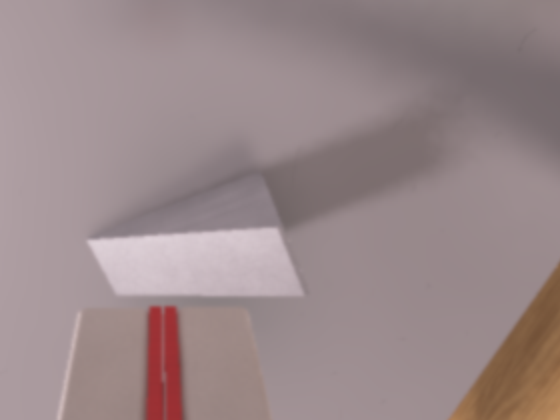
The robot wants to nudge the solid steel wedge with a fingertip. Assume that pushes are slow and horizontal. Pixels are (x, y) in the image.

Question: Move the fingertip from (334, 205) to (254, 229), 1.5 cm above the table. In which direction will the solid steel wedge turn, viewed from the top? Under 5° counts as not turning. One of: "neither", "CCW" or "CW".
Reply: neither
